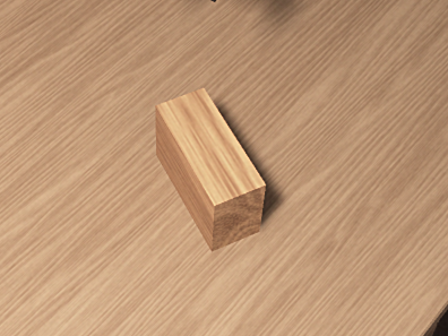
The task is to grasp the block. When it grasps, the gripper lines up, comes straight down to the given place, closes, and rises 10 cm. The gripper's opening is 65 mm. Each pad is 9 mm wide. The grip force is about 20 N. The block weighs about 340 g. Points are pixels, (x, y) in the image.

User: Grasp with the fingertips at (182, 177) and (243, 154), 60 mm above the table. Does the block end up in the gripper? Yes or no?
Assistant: Yes
